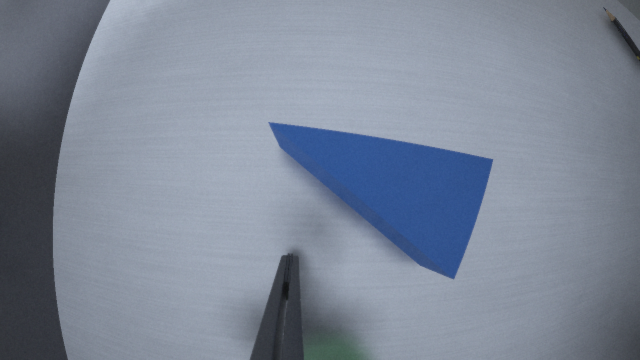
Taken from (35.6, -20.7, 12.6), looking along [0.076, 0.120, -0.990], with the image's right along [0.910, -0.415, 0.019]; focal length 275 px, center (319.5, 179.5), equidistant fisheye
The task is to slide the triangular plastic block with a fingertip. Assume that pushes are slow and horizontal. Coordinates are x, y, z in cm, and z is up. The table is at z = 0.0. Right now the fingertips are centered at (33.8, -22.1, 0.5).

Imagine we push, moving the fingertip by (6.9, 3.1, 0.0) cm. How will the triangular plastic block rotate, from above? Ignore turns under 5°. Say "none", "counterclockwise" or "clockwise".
clockwise
